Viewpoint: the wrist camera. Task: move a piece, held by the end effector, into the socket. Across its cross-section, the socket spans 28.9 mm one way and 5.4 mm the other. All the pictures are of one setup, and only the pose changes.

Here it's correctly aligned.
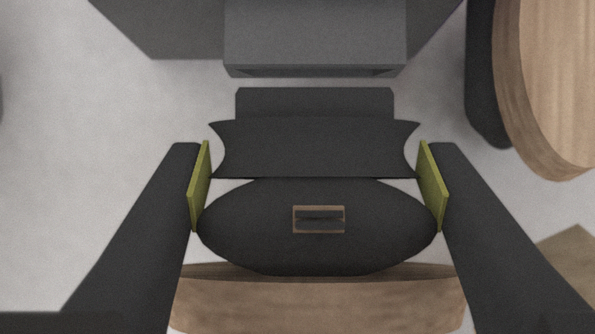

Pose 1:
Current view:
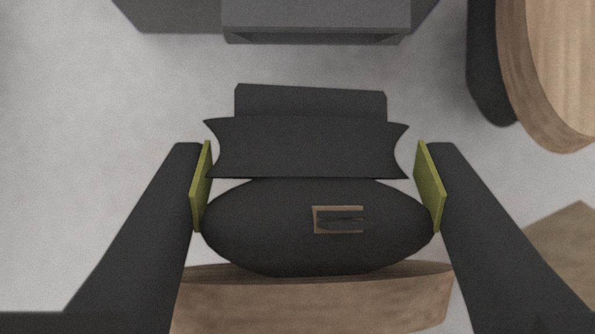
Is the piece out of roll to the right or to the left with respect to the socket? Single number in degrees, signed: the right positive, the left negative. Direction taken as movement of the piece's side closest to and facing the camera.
12
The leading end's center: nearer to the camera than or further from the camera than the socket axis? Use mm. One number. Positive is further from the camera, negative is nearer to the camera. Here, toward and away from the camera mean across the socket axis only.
3
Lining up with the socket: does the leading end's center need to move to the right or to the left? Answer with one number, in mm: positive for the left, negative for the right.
-1
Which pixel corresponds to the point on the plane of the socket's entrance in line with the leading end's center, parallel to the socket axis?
(309, 44)
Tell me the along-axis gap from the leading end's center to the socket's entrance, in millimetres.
9

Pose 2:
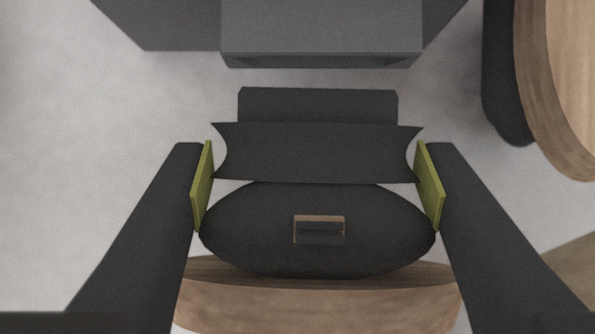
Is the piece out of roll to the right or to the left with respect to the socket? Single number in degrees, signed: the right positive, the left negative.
0
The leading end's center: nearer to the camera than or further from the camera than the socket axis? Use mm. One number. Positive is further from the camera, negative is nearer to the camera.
7
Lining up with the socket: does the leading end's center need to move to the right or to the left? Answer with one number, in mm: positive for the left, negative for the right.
0
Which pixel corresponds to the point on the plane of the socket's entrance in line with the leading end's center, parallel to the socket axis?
(317, 72)
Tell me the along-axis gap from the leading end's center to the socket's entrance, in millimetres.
3

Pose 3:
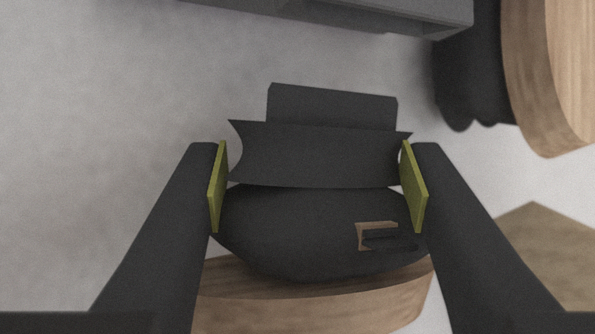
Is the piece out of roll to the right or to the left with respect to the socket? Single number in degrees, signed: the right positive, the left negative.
7
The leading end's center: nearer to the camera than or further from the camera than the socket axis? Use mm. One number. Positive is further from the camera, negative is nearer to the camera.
10
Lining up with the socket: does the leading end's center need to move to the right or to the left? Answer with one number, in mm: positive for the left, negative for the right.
-8
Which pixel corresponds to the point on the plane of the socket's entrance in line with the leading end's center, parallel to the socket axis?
(330, 42)
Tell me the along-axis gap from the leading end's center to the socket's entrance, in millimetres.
9

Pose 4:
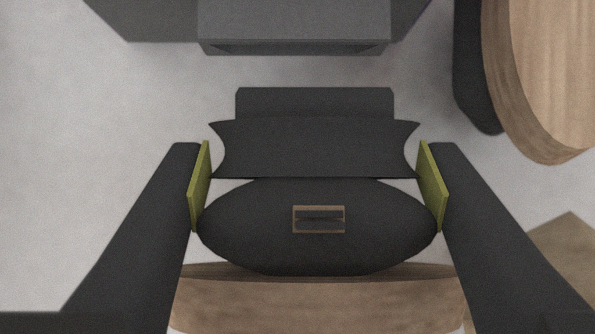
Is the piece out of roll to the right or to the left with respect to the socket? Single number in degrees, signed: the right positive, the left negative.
-1
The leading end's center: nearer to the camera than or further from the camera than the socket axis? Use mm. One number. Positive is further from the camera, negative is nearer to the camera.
5
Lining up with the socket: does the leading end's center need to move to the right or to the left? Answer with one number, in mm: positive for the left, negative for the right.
4
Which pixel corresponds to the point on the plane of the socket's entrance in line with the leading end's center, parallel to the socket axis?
(313, 57)
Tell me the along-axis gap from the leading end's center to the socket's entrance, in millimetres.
6

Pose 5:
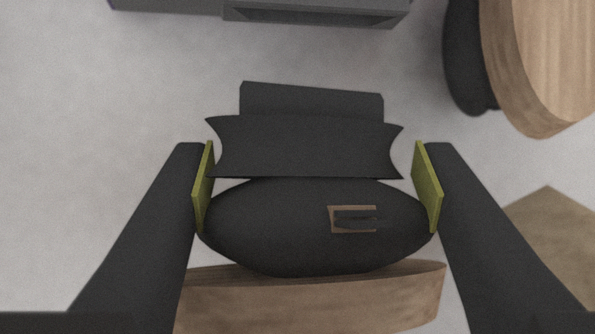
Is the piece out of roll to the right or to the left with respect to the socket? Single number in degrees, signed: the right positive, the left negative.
14
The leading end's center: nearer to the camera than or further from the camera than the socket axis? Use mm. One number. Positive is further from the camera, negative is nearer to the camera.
4
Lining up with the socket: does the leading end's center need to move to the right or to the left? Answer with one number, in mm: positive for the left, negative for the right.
-1
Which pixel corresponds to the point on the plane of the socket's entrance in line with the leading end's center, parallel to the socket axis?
(310, 25)
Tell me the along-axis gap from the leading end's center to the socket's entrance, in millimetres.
12

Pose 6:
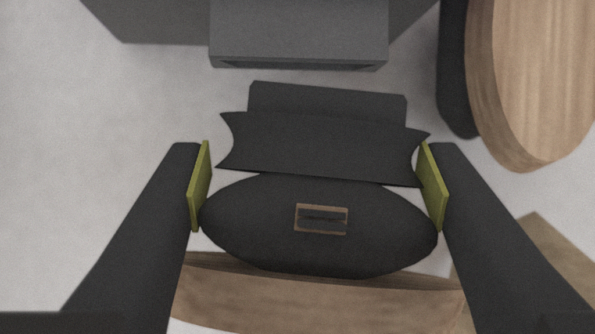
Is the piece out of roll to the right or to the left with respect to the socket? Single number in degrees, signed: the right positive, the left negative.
-6
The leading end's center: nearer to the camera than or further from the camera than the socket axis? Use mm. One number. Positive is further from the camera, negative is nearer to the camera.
-1
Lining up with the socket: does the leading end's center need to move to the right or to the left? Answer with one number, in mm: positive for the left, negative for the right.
6
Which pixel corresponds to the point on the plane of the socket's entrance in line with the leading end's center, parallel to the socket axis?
(328, 64)
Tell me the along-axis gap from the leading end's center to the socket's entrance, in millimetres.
5

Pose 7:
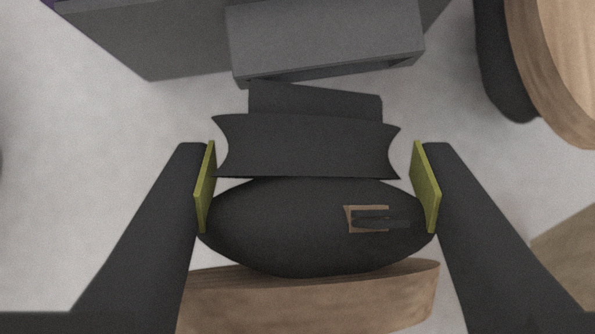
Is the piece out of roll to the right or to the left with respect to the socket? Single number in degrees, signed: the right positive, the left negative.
30
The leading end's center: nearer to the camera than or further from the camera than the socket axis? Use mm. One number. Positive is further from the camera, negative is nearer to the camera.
4
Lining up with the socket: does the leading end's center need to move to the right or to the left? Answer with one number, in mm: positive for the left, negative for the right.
-3
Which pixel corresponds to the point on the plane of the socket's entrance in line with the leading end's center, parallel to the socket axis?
(312, 81)
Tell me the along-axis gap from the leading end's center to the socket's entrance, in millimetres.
2
